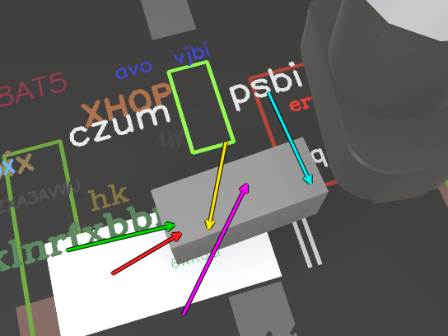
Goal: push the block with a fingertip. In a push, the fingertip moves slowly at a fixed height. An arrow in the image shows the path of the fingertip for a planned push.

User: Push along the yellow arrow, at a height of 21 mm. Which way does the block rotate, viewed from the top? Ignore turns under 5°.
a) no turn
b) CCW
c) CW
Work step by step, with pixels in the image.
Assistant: The push goes from (225, 142) to (208, 227).
In the image, it goes mostly down.
The center of mass is at (238, 202).
The push's line passes left of the center of mass.
Pushing down, left of the center of mass, turns it counterclockwise.
Answer: b
